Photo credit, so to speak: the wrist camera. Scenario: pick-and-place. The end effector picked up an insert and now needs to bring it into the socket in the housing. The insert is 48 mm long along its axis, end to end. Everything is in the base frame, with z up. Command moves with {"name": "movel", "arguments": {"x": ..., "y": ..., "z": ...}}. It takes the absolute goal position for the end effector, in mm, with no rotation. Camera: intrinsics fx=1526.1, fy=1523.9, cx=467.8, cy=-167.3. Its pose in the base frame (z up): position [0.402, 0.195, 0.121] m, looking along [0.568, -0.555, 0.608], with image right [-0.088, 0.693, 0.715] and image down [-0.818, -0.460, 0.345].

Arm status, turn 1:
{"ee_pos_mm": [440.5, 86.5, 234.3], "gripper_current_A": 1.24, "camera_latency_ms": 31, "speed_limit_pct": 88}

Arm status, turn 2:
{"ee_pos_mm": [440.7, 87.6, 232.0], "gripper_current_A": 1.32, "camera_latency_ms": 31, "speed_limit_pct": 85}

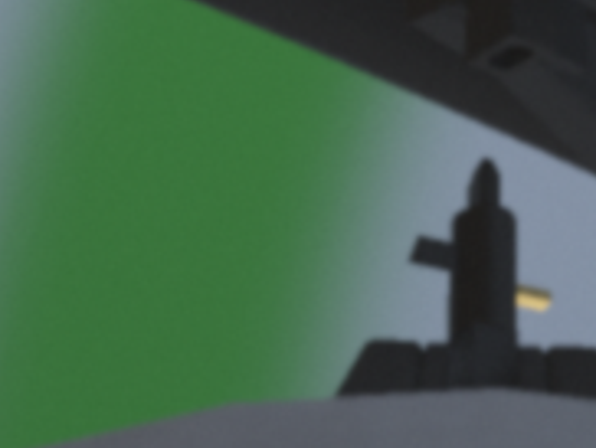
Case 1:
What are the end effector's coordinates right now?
[440.7, 87.6, 232.0]
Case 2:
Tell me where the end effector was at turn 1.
[440.5, 86.5, 234.3]
